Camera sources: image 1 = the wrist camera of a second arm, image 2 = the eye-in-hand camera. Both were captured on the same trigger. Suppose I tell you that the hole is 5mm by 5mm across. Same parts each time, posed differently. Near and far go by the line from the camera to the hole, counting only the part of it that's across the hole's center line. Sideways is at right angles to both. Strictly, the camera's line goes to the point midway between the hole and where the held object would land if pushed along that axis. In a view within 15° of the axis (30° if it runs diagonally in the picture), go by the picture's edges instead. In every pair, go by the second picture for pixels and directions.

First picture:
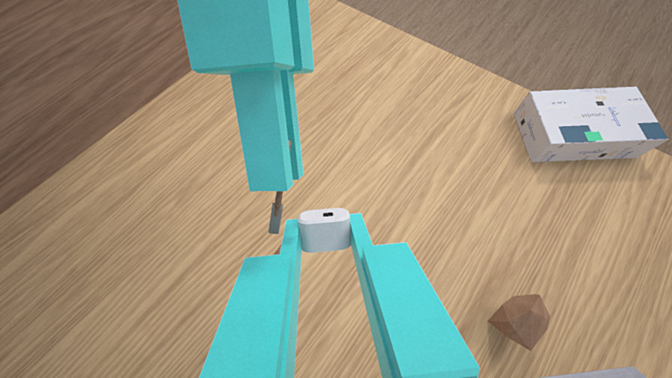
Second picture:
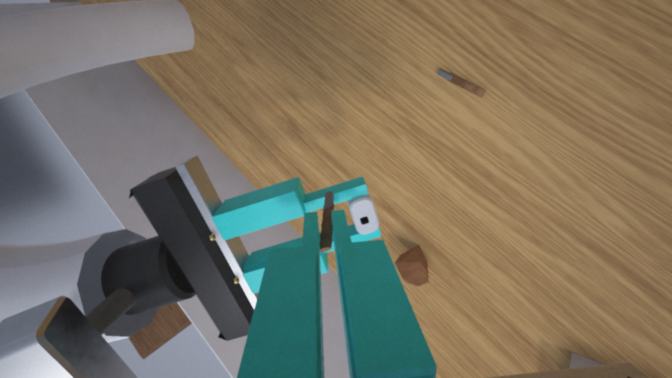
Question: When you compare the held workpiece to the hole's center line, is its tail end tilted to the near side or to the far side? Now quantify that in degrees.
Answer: far side, 17°

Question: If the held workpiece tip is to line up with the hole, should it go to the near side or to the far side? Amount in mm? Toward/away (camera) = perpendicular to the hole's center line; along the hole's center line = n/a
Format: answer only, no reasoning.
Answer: far side, 22.7 mm

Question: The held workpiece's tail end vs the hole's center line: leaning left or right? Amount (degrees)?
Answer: left, 10°

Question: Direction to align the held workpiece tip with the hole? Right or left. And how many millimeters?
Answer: right, 16.1 mm

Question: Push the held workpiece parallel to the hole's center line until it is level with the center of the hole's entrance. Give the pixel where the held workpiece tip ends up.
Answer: [329, 193]

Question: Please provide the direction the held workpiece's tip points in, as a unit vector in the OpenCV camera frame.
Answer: [0.04, -0.64, 0.77]

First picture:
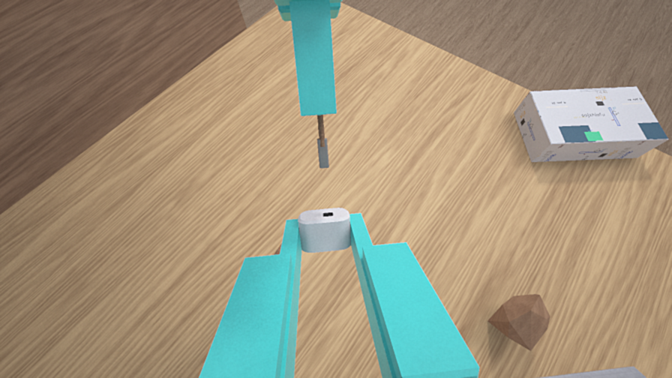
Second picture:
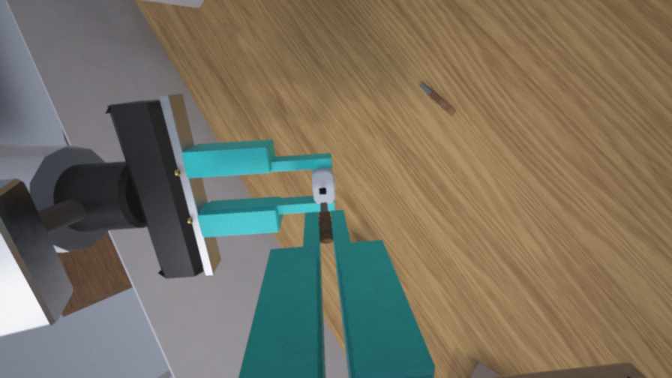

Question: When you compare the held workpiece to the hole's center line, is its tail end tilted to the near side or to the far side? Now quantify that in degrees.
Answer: 0°

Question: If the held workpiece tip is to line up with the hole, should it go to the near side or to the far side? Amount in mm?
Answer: 0.0 mm

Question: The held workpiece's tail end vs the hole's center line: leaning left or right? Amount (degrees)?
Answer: 0°

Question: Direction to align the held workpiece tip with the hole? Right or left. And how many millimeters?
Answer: 0.0 mm

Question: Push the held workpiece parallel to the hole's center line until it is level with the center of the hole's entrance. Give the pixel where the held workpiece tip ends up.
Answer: [322, 191]

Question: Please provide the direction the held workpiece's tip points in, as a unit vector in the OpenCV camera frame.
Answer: [-0.07, -0.36, 0.93]

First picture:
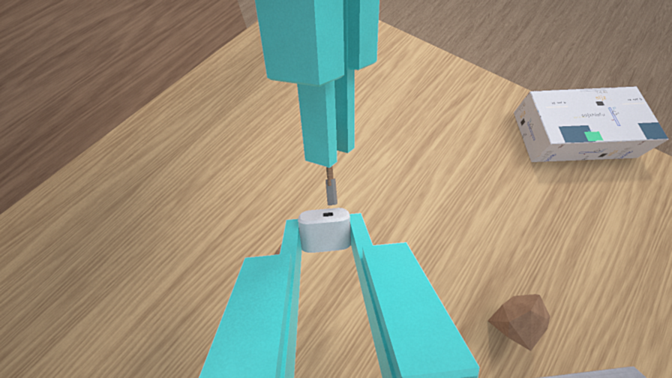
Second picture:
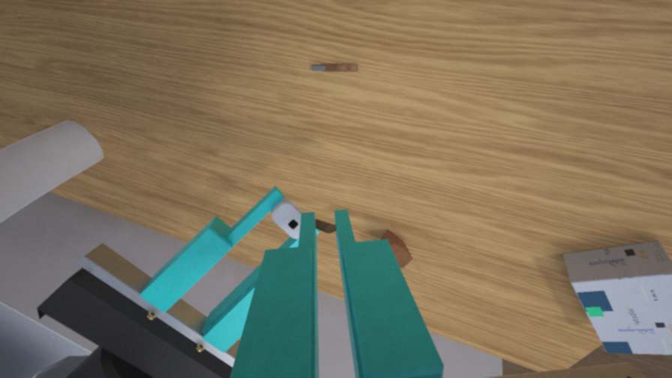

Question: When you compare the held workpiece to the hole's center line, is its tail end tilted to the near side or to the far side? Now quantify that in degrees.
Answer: near side, 4°

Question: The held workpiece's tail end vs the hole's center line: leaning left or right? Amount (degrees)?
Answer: right, 12°

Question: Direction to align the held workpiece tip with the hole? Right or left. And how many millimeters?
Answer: left, 7.6 mm

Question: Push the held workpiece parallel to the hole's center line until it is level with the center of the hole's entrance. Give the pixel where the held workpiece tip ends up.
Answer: [305, 218]

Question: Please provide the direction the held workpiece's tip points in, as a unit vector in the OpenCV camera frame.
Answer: [-0.41, -0.02, 0.91]

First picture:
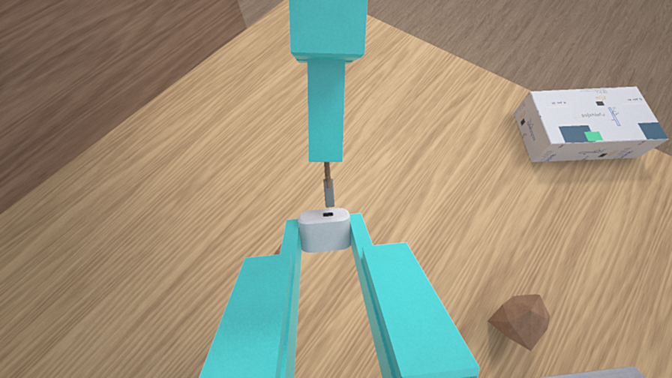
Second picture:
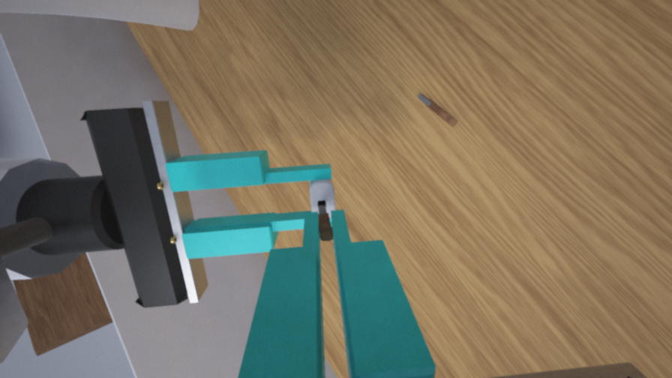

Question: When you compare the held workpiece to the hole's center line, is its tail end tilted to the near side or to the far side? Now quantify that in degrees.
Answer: 0°

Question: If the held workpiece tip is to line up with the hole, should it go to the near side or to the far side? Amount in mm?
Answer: near side, 1.2 mm

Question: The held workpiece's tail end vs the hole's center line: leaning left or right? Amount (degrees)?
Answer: 0°

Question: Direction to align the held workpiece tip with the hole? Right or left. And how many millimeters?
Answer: right, 0.3 mm

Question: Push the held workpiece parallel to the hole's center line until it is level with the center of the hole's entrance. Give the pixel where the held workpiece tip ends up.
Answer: [321, 206]

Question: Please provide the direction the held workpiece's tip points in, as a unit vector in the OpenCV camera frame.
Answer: [-0.10, -0.28, 0.96]

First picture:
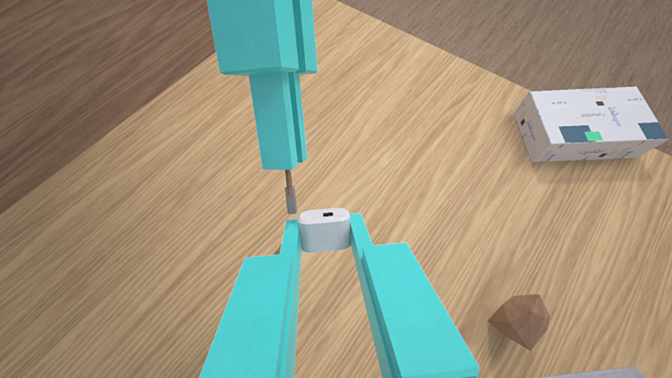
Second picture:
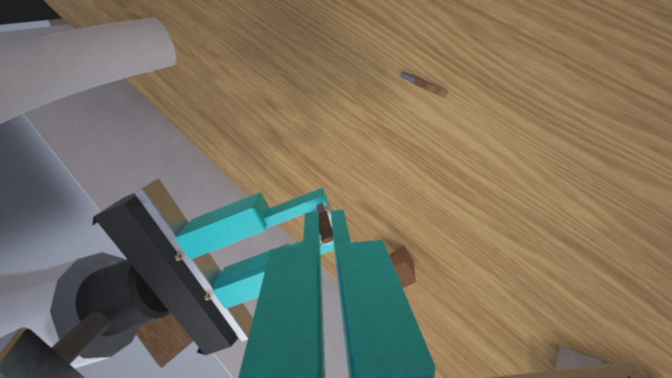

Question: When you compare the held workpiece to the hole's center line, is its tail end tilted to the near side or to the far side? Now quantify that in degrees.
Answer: near side, 1°

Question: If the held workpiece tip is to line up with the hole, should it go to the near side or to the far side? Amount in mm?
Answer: far side, 17.3 mm

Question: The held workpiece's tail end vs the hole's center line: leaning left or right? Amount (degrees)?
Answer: right, 4°

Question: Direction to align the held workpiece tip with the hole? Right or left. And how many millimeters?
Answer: right, 2.0 mm

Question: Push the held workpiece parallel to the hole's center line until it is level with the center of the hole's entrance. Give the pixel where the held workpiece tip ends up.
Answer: [320, 206]

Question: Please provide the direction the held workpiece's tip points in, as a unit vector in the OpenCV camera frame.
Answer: [-0.14, -0.33, 0.93]
